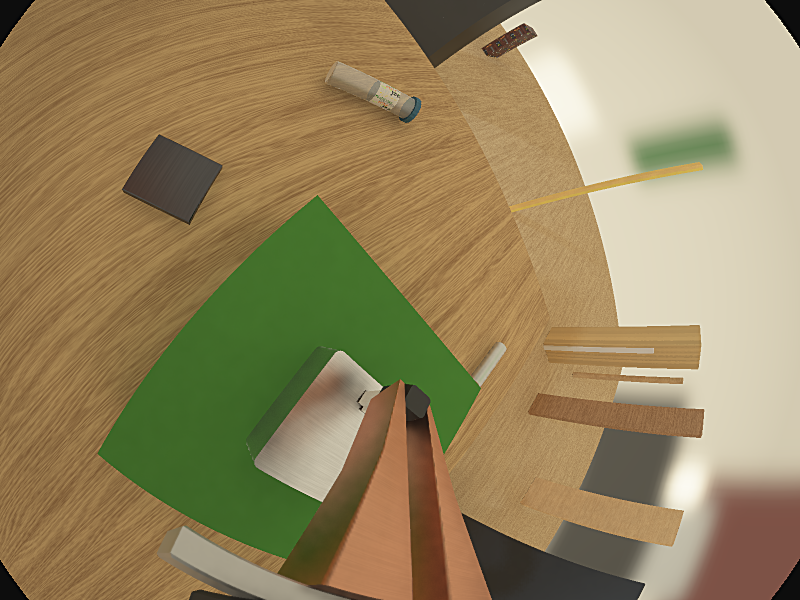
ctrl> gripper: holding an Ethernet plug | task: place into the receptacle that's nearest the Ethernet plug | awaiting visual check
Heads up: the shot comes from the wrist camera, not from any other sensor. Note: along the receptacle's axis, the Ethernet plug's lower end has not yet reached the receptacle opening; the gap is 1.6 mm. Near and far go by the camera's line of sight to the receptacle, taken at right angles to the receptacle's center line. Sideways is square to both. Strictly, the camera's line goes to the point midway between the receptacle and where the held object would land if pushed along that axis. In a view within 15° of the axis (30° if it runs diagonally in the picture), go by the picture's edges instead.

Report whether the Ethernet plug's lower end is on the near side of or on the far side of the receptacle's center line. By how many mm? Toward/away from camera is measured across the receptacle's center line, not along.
0 mm
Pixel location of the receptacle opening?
(369, 402)
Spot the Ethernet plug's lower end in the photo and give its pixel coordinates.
(370, 404)
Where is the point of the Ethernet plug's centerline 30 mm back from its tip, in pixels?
(410, 402)
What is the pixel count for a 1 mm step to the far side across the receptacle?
1.7
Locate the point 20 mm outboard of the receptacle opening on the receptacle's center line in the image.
(393, 412)
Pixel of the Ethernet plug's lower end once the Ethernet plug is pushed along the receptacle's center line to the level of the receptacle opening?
(368, 403)
